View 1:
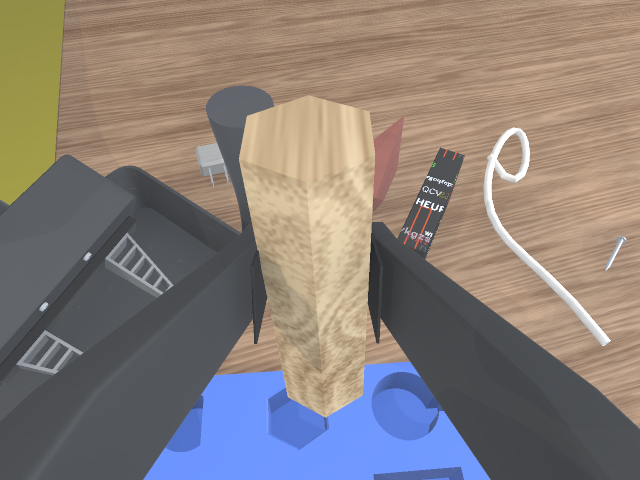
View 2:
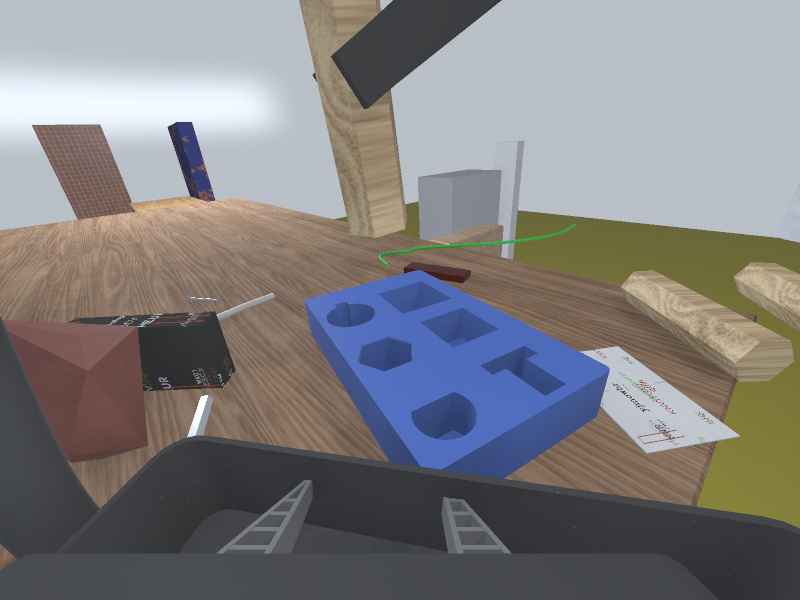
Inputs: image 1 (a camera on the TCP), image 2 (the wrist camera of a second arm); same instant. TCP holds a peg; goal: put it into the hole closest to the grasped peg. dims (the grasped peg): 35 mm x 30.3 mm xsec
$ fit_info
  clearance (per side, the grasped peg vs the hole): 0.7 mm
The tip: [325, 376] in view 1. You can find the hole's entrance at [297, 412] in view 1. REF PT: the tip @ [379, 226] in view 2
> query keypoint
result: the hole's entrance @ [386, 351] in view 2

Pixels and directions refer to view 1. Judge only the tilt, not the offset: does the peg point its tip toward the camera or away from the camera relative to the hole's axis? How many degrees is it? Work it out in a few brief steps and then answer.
Tip at [325, 376]
50 mm back along its center line: [320, 306]
If it were straight, that would be at [328, 319]
The difference has a component of 14.4 px away from the camera
At about 2.66 px/mm, that's 14.4 / 2.66 = 5.4 mm
Its top leans asin(5.4 / 50) = 6° that way, so its tip points toward the camera
Answer: 6° toward
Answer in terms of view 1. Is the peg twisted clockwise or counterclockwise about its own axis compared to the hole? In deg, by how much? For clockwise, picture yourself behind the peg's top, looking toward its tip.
4° clockwise
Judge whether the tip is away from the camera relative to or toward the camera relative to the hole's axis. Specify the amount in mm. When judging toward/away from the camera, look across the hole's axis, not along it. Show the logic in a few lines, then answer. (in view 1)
View 1: tip at [325, 376], hole at [297, 412]
View 2: tip at [379, 226], hole at [386, 351]
Let g be the gap along the axis, d the offset away from view 1's camera, and s the offset to the right in view 1
s ≈ 13.4 mm
In view 1 it looks 13.2 mm out along the axis: 0.29 g + 0.95 d - 0.08 s = 13.2
In view 2 it looks 70.7 mm out along the axis: 0.82 g - 0.2 d + 0.53 s = 70.7
Solving: g = 75.6 mm, d = -8.1 mm
Answer: 8.1 mm toward
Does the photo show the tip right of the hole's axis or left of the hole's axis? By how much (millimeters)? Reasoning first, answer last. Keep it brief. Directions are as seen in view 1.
Tip at [325, 376], hole at [297, 412]
Gap along the axis ≈ 75.2 mm
Pushed straight in, it lands at [321, 428]
Its miss has a component of 24.5 px right
Scale that way ≈ 1.83 px/mm
Offset = 24.5 / 1.83 = 13.4 mm
Answer: 13.4 mm right
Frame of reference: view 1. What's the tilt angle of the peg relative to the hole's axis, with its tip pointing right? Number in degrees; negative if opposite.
3
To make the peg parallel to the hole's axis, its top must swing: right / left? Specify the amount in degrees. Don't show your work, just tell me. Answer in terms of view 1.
3° right
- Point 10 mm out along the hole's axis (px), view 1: [296, 407]
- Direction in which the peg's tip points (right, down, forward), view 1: [0.04, 0.69, 0.72]
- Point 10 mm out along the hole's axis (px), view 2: [385, 338]
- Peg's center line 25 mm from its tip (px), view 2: [372, 181]
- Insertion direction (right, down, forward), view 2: [0.06, 0.90, 0.43]
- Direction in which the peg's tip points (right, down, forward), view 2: [0.13, 0.85, 0.52]
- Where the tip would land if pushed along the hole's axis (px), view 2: [389, 338]
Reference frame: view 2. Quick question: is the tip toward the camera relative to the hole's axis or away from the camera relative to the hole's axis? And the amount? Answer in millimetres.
15.5 mm away
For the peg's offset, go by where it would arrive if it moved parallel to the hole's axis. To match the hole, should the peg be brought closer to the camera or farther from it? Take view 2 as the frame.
Closer
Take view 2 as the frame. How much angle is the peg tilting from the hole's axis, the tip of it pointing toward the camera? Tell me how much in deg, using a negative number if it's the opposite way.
-5
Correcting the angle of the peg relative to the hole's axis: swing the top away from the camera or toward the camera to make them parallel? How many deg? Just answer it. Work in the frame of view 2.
5° away
